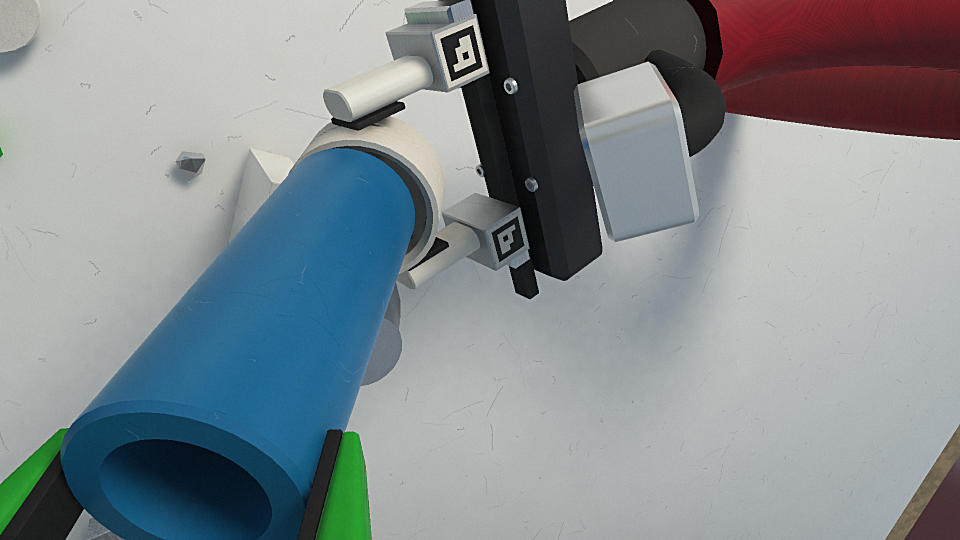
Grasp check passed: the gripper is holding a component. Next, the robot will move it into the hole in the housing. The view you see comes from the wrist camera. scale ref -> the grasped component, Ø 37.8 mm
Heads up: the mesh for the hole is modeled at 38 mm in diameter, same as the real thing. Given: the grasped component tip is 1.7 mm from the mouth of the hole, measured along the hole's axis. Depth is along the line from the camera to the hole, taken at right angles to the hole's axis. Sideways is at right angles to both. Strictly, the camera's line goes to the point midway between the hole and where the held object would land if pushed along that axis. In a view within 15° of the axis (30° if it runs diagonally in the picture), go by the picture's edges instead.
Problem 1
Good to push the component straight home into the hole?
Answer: Not yet. Tilt the component's back end 3° right, pivoting on its tip. Shift the component 3.2 mm right and 0.5 mm away from the camera. Then push it straight in.

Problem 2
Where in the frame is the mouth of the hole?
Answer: (360, 214)

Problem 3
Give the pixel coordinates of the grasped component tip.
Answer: (349, 211)

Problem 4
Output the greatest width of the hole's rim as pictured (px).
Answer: 134 px

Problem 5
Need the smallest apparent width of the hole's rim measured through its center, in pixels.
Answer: 113 px

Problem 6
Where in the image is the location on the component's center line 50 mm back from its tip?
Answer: (290, 316)

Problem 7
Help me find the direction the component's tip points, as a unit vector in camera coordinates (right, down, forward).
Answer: [0.06, -0.53, 0.84]

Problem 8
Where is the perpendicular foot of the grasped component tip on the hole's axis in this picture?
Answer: (359, 217)

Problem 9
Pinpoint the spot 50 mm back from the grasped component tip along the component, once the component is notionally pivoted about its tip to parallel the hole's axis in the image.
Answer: (300, 320)

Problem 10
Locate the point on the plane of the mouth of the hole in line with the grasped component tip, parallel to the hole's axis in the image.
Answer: (350, 208)
